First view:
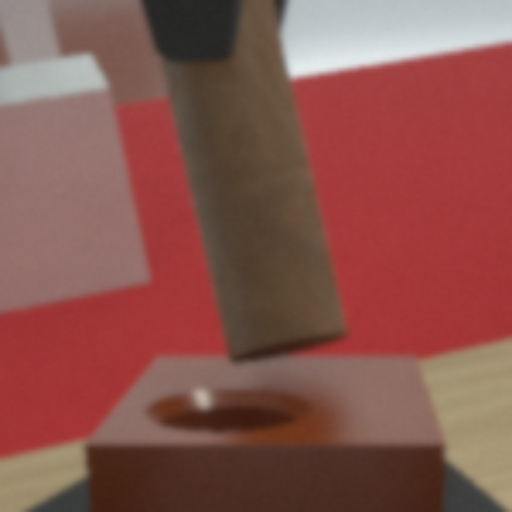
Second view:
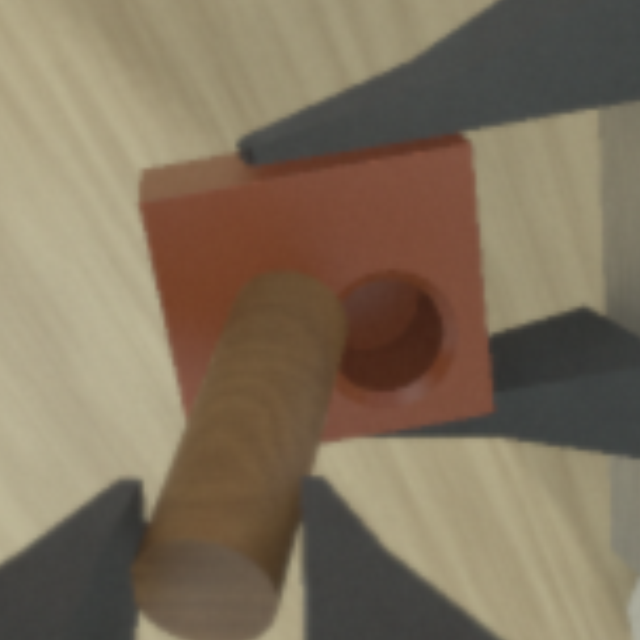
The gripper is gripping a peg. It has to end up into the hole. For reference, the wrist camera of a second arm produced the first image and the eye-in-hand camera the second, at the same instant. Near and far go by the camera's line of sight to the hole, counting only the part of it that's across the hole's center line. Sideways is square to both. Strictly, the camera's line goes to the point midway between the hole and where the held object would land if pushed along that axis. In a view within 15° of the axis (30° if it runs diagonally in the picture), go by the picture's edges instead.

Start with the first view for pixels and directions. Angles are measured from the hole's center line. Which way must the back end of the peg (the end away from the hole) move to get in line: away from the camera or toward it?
Toward it

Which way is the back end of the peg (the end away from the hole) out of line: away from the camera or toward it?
Away from the camera

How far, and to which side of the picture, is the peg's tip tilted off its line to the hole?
11° to the right

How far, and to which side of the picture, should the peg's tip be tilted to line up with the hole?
11° to the left

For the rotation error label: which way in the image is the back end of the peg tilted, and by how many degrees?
Left, 11°

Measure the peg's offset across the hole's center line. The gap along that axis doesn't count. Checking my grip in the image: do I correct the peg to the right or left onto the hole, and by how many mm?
Left, 8 mm

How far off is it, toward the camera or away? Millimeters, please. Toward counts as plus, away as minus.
-13 mm

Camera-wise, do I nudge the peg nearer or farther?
nearer
